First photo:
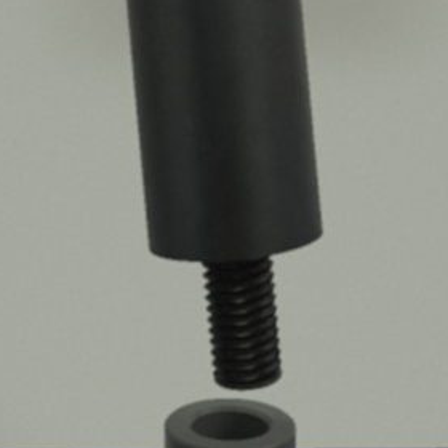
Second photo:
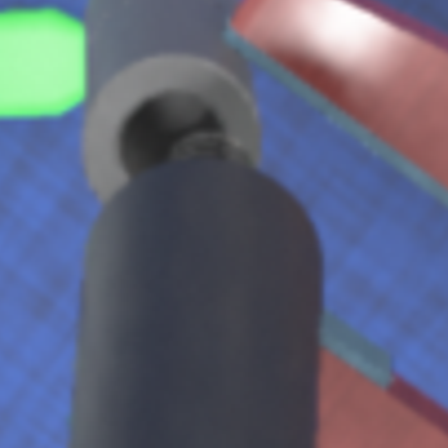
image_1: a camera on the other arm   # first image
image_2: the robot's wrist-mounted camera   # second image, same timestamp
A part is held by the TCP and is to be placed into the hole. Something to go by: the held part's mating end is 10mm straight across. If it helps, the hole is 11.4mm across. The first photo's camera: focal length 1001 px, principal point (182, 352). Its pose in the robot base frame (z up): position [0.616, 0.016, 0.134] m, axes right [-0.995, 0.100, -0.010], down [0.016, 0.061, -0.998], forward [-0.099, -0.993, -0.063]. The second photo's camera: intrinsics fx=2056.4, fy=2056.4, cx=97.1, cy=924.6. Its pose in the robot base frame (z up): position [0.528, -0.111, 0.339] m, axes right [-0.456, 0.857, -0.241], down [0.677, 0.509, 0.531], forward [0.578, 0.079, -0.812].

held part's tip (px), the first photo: (248, 378)
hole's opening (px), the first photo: (230, 422)
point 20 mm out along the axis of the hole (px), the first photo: (232, 291)
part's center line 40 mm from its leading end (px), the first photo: (221, 88)
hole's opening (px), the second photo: (172, 149)
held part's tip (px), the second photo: (208, 174)
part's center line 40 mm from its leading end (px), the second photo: (196, 384)
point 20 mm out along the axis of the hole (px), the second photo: (177, 226)
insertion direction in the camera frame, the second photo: [0.00, -0.67, 0.75]
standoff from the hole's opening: 8.0 mm
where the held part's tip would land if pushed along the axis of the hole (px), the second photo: (205, 145)
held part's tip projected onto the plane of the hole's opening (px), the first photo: (246, 430)

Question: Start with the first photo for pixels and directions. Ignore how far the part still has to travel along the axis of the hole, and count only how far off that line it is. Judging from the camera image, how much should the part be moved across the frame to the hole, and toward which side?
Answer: 2.5 mm toward the left

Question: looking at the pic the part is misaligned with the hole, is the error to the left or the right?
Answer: to the right

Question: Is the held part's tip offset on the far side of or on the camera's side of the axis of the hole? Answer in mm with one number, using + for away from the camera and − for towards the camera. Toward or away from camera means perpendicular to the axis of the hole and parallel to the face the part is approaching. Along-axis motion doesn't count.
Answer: -2.6

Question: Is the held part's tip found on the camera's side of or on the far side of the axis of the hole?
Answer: camera's side

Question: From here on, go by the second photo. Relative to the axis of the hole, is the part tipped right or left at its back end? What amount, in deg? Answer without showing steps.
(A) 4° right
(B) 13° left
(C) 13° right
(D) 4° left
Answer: D

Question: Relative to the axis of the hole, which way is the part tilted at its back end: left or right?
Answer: left
